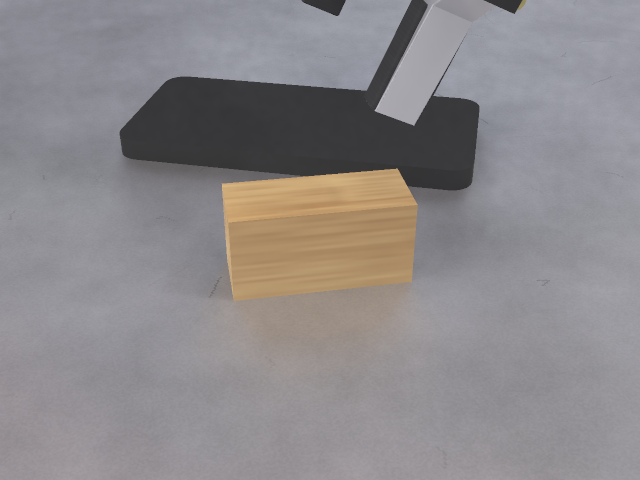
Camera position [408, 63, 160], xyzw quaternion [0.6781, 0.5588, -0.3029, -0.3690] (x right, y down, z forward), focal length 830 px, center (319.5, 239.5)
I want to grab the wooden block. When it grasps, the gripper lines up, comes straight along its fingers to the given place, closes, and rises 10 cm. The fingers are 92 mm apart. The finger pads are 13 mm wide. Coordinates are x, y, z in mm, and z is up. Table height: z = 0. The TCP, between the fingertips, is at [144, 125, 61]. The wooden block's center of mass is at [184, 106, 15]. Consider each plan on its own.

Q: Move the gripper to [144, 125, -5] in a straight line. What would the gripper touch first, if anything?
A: The wooden block

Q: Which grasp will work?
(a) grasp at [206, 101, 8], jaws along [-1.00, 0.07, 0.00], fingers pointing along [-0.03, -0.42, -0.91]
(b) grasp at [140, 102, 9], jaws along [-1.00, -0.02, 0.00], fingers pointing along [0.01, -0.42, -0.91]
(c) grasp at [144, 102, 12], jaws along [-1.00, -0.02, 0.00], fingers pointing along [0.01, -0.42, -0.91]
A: (a)

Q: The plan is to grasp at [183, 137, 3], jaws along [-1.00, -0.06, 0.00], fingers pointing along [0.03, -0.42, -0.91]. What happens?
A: A finger hits the phone on the way in.
